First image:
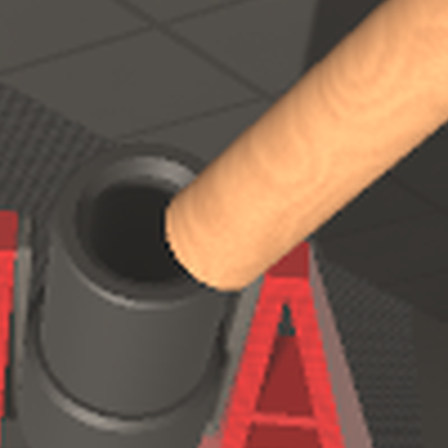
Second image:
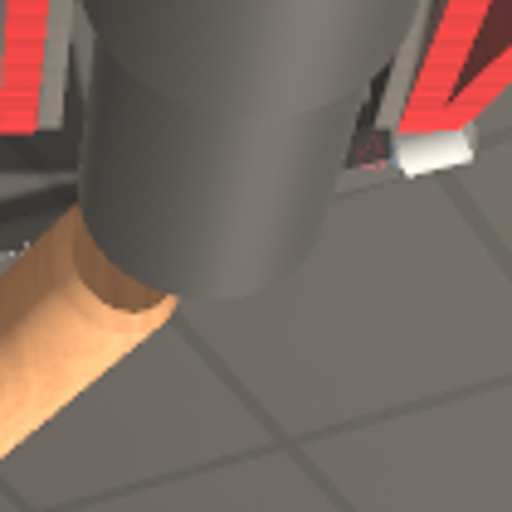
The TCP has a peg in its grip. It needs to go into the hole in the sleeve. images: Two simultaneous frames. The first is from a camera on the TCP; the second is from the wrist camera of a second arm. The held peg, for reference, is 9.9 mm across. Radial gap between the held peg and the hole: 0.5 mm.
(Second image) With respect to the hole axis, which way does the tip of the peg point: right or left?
right

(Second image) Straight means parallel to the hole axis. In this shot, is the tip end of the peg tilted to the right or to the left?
It's tilted to the right.

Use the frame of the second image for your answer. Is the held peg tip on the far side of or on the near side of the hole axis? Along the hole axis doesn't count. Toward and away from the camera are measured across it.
near side

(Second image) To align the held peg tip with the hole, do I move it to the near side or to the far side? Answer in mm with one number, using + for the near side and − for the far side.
-4.1
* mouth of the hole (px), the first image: (149, 222)
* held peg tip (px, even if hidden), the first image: (209, 243)
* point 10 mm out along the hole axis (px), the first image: (160, 164)
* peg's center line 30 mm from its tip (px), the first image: (408, 67)
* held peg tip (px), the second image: (123, 260)
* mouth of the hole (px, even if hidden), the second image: (203, 192)
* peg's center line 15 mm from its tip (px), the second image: (24, 349)
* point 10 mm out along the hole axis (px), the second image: (187, 270)
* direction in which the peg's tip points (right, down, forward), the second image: [0.40, -0.24, -0.89]
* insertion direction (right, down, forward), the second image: [0.00, -0.32, -0.95]
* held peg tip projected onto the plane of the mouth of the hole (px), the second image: (127, 234)
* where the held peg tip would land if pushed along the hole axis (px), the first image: (204, 260)

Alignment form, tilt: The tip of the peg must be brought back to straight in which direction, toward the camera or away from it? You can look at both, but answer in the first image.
The tip must be brought back 7° away from the camera.

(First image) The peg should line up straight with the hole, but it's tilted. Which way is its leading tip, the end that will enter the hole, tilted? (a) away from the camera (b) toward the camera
b
